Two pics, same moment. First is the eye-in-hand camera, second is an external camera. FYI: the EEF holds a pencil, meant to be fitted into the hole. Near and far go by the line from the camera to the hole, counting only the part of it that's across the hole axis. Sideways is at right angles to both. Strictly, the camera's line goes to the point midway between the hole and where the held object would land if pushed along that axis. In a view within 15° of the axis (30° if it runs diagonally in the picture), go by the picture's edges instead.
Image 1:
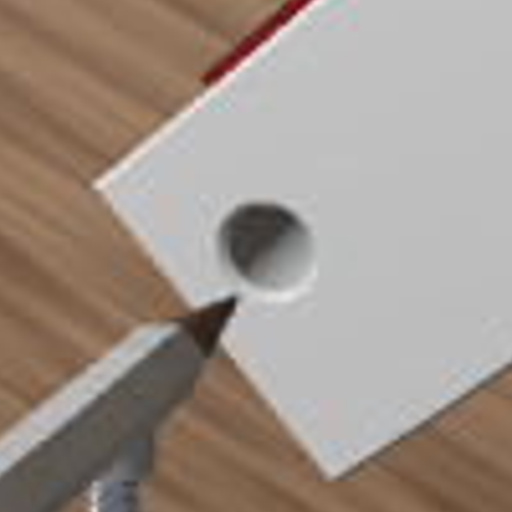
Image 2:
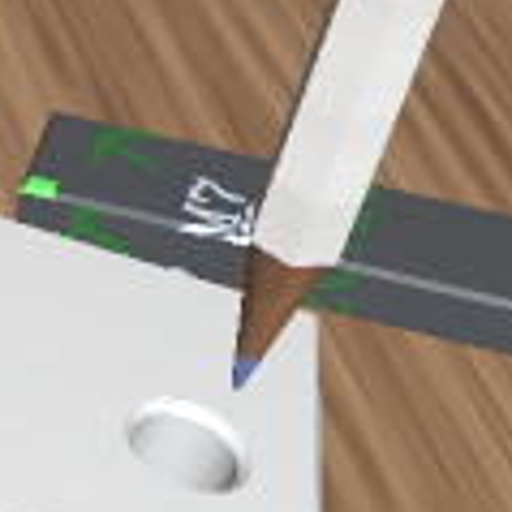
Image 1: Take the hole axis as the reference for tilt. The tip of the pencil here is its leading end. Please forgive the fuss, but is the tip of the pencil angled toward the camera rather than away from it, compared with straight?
No
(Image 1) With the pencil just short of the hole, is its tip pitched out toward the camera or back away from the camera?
Back away from the camera
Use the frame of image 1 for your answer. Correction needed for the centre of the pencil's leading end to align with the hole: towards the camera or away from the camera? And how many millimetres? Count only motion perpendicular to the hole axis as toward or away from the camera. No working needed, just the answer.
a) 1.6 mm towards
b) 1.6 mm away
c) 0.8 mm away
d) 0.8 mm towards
a
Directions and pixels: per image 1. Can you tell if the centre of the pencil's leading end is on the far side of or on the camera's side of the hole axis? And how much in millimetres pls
1.6 mm to the far side
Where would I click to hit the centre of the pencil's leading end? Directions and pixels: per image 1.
(236, 298)
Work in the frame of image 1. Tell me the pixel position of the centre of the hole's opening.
(267, 252)
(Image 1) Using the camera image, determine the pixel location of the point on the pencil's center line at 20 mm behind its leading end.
(141, 381)
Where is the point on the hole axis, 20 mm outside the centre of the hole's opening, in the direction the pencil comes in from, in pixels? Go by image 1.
(167, 347)
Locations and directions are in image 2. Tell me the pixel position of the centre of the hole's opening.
(188, 445)
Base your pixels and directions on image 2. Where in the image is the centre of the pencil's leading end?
(236, 386)
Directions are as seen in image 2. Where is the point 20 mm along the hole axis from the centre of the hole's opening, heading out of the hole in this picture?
(286, 252)
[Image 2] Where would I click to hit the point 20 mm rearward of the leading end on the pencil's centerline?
(314, 184)
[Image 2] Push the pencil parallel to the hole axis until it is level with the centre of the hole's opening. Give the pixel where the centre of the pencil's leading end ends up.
(207, 441)
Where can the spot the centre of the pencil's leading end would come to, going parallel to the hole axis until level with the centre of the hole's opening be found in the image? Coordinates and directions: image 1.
(263, 271)
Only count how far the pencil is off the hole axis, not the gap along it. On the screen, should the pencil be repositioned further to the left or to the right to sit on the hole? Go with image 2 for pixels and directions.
It should be repositioned further to the left.
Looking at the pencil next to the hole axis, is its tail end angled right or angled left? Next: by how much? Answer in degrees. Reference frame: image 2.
4 degrees left
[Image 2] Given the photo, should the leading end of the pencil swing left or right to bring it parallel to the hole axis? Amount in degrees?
4 degrees left
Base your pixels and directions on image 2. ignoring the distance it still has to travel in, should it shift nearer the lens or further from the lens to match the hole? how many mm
nearer the lens, 1.5 mm
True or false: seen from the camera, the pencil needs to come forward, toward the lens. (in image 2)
True
